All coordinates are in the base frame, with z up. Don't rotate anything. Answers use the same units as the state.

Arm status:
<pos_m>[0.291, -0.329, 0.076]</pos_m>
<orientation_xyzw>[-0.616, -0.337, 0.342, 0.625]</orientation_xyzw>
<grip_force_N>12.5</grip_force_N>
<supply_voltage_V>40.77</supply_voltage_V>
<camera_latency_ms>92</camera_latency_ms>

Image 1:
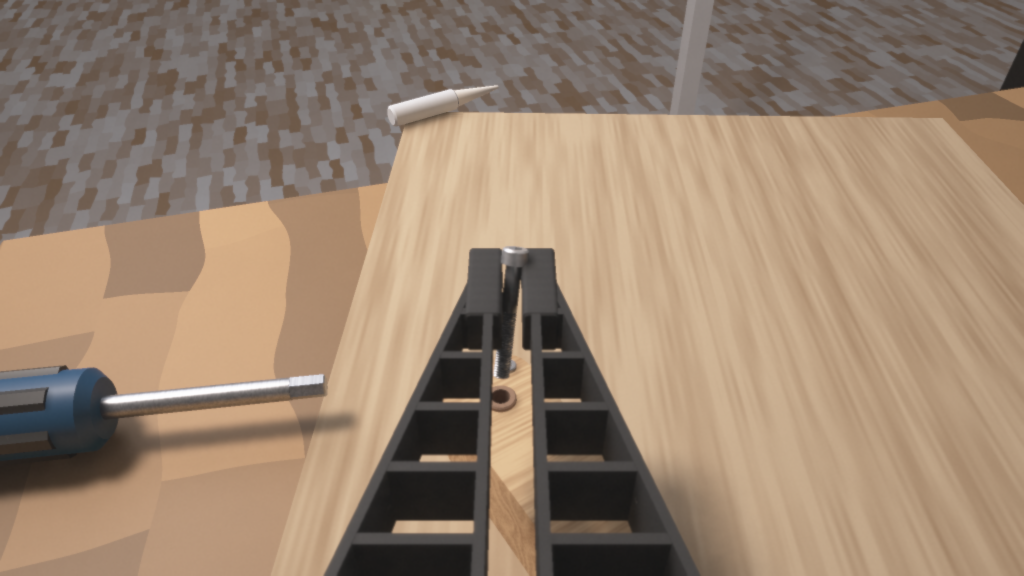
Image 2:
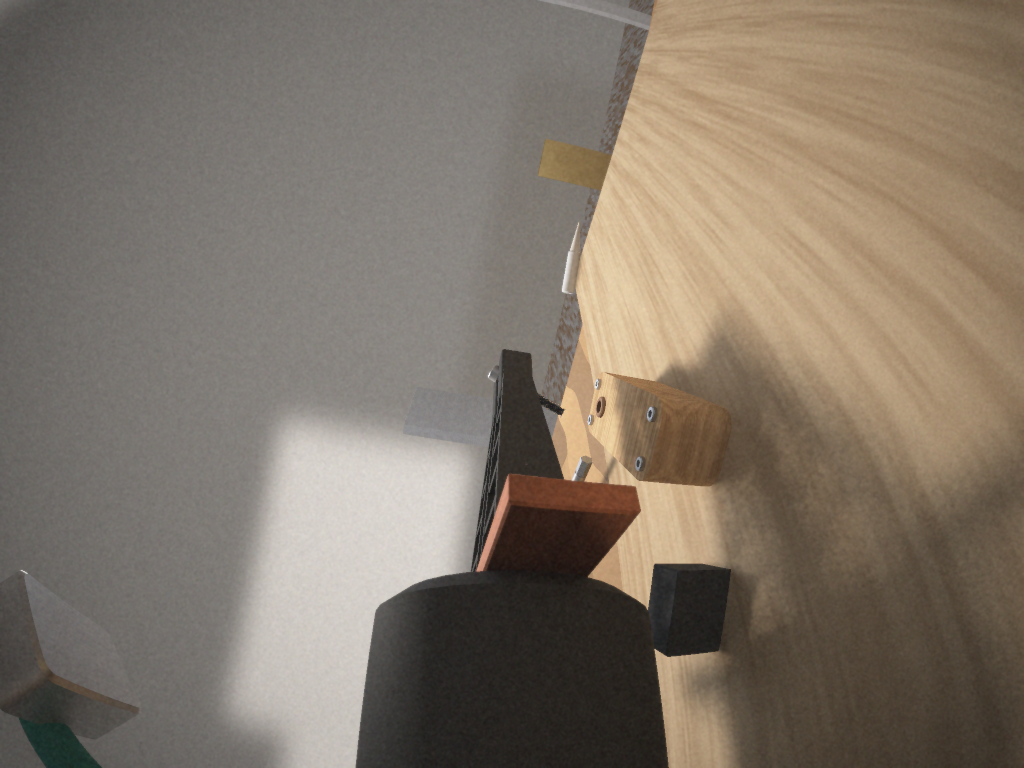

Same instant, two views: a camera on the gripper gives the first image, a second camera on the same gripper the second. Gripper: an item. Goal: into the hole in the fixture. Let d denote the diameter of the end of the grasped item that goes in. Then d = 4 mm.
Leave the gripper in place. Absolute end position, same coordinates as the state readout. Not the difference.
[0.291, -0.329, 0.076]
